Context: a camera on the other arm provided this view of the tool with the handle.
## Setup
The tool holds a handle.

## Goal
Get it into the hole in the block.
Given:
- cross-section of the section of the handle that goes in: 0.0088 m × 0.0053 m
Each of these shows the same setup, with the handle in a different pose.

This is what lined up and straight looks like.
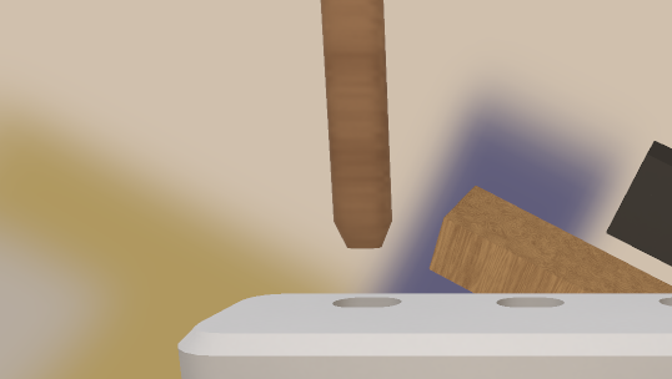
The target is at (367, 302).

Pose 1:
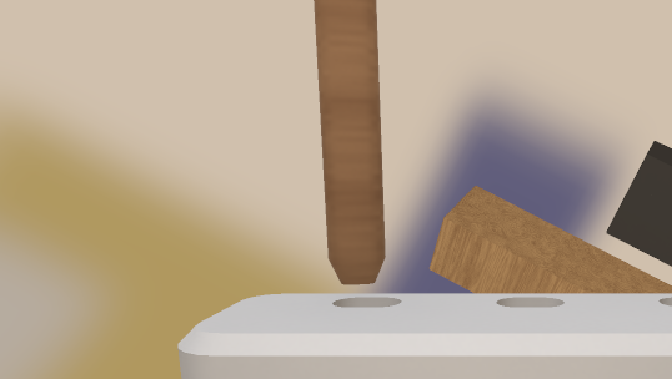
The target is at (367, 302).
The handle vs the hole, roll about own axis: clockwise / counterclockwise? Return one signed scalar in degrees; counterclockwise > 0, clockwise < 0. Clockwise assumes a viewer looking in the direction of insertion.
+16
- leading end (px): (358, 282)
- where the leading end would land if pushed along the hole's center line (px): (359, 299)

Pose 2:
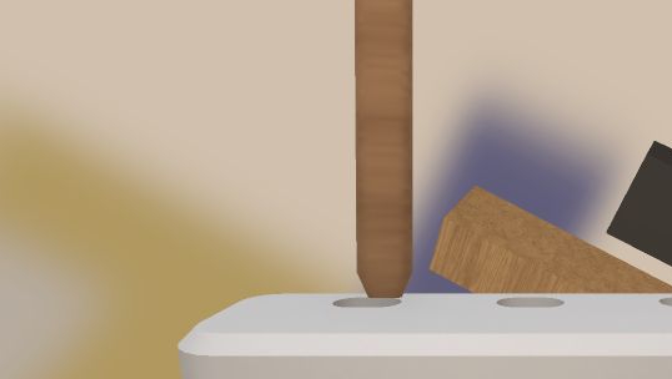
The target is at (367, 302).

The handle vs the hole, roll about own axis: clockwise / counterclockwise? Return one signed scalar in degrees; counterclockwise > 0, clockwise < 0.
+8
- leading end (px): (385, 297)
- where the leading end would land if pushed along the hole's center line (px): (385, 299)

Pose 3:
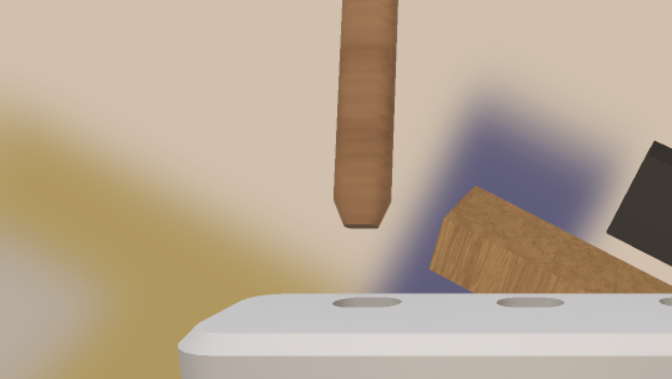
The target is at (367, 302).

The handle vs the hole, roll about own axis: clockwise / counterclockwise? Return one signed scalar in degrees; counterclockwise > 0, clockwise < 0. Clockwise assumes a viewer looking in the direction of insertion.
-4
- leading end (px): (361, 226)
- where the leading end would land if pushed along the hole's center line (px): (365, 302)

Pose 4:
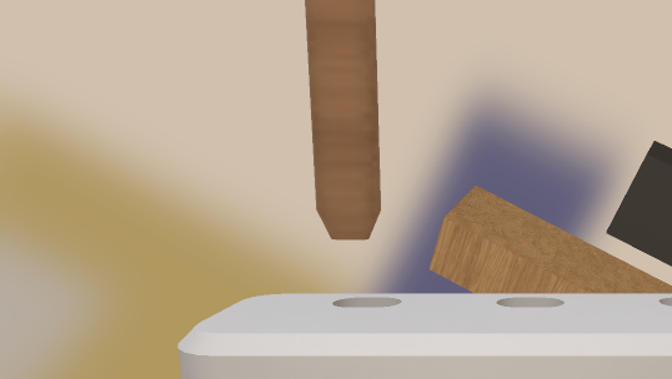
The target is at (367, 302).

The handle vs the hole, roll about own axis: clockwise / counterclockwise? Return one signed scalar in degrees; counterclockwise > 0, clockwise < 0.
+1
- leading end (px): (350, 238)
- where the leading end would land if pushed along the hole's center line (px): (354, 315)

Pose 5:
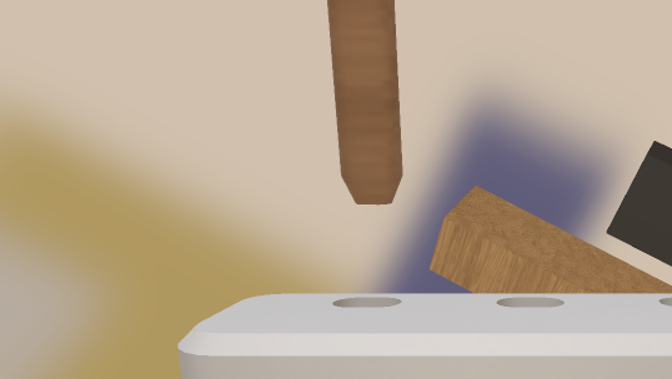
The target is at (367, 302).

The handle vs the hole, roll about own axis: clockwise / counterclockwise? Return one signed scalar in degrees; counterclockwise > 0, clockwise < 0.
0
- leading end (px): (373, 202)
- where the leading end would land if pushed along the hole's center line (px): (378, 307)

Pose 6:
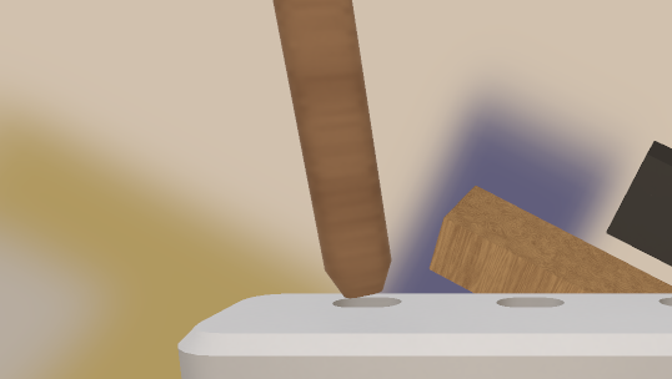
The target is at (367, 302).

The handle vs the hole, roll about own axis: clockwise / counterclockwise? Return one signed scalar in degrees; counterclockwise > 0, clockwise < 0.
+21
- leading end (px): (363, 292)
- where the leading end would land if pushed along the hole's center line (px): (364, 323)

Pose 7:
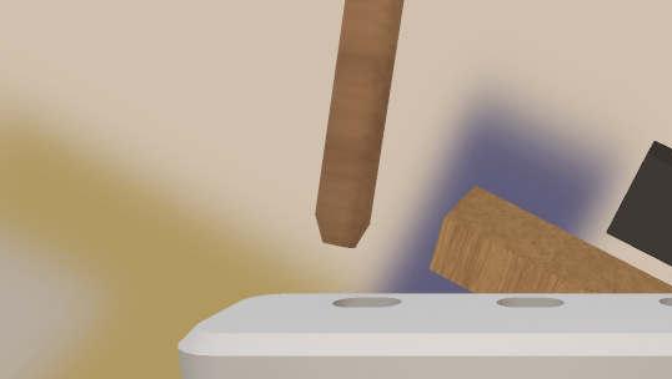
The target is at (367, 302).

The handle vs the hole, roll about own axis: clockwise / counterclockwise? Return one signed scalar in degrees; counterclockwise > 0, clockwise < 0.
-21
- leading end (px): (338, 244)
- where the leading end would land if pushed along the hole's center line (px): (342, 302)
